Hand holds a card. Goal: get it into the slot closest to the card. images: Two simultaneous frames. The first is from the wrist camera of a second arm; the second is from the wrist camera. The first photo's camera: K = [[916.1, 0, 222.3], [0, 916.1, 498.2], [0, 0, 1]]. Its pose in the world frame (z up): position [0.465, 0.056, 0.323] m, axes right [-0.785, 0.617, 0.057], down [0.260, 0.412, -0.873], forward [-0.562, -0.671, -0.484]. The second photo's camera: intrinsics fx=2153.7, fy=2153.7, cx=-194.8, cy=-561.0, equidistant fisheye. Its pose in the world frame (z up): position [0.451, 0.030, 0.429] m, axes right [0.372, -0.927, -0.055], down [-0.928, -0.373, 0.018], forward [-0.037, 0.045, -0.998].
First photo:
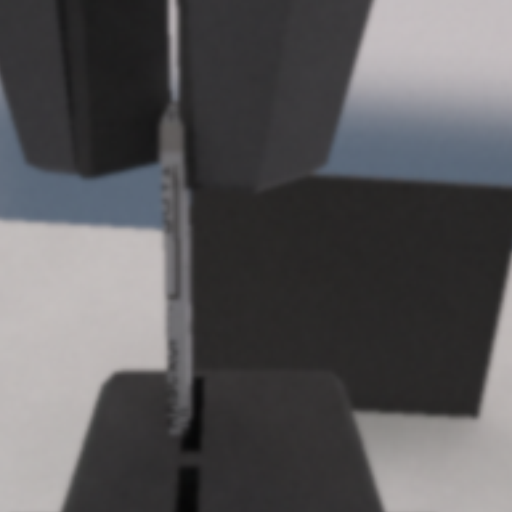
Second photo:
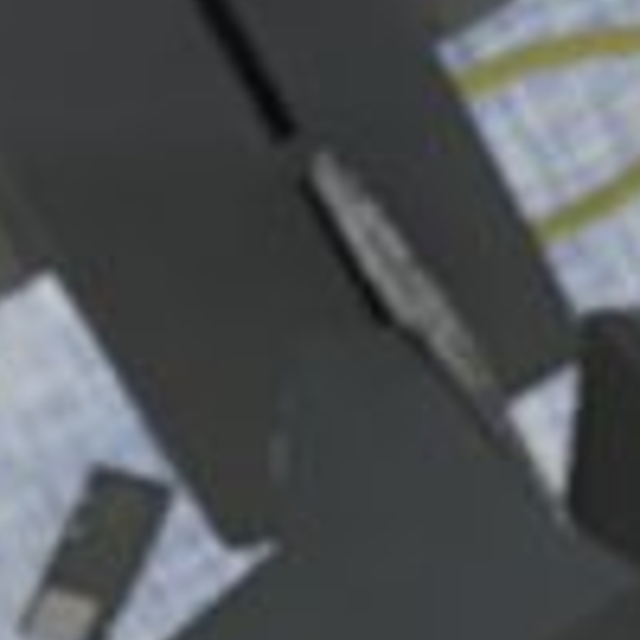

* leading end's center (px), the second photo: [391, 279]
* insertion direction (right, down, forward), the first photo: [0.00, 0.88, 0.47]
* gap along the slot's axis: 3.1 mm
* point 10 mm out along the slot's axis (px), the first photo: [192, 334]
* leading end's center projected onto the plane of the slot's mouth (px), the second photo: [380, 264]
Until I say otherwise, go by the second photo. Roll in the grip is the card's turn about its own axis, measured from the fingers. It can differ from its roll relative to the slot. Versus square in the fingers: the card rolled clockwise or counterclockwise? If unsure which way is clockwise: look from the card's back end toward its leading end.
counterclockwise
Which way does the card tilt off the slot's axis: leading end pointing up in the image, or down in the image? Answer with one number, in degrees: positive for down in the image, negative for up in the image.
0
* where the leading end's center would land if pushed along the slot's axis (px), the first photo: [181, 418]
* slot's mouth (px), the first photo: [193, 411]
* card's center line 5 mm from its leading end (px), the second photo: [408, 304]
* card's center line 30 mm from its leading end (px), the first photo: [175, 131]
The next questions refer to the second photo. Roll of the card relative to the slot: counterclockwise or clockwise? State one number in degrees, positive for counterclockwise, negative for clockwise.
1
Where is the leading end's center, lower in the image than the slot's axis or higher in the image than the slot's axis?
higher
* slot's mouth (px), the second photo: [377, 296]
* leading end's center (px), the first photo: [181, 395]
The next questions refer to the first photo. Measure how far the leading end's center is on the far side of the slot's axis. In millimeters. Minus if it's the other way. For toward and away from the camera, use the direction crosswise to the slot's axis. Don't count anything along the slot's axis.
-2.3
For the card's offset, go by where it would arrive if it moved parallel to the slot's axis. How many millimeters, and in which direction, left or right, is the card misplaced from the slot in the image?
1.5 mm, left
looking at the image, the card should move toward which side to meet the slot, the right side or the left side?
the right side
